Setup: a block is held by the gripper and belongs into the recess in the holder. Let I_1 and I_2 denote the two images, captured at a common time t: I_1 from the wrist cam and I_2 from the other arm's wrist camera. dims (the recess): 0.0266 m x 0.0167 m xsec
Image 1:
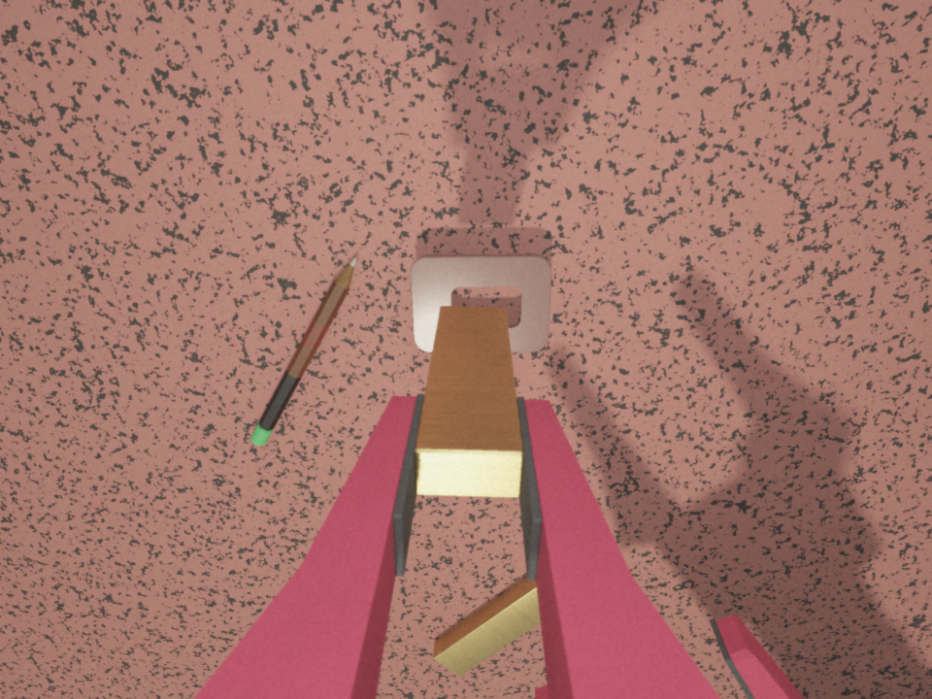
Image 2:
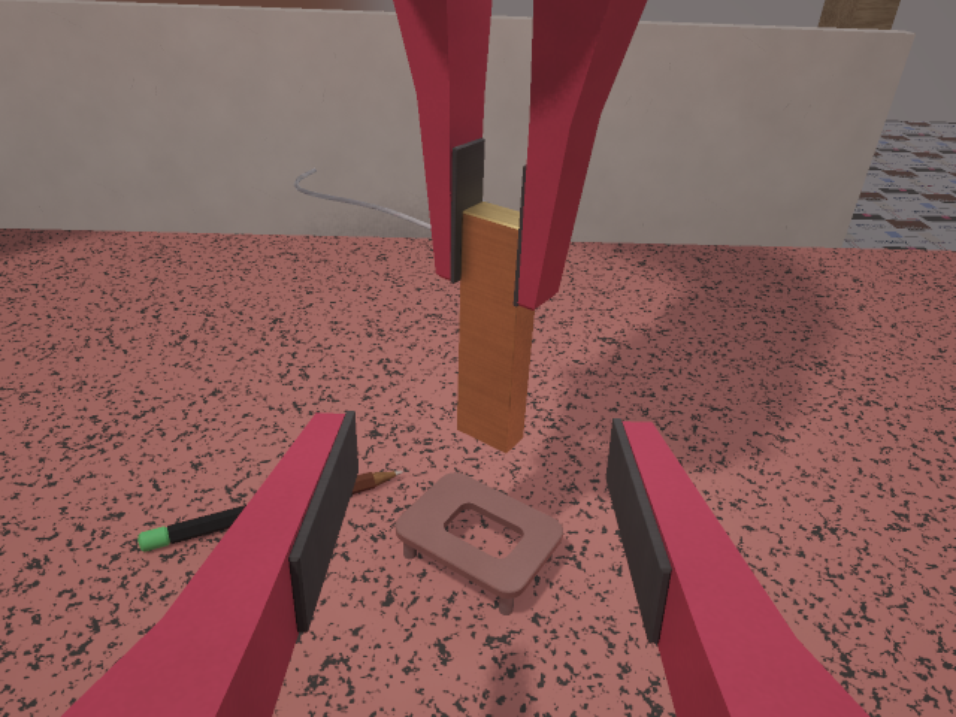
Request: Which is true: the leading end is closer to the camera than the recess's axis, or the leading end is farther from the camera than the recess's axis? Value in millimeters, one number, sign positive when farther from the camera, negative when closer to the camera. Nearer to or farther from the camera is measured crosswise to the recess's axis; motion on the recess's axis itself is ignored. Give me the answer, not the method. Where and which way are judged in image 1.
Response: -8

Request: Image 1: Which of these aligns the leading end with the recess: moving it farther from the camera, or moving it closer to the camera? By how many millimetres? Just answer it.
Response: 8 mm farther

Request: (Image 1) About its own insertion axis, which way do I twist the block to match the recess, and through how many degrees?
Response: Counterclockwise, through 2 degrees.

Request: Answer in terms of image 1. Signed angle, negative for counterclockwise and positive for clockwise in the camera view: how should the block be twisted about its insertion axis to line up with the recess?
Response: -2°

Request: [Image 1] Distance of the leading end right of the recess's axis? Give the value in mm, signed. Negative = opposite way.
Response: -5

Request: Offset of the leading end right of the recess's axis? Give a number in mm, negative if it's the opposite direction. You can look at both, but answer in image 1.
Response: -5
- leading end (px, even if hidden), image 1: [472, 321]
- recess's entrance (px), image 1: [486, 307]
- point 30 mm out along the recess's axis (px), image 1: [487, 339]
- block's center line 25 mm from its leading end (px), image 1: [471, 355]
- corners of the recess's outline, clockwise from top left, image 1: [450, 286], [521, 286], [520, 327], [451, 328]
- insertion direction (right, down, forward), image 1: [0.02, -0.42, 0.91]
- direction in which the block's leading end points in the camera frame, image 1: [0.02, -0.42, 0.91]
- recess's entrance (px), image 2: [483, 529]
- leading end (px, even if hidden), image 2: [489, 434]
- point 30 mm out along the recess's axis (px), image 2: [487, 465]
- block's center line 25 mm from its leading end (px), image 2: [493, 373]
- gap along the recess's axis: 35 mm
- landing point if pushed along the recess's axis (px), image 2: [485, 509]
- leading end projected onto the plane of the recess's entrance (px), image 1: [473, 286]
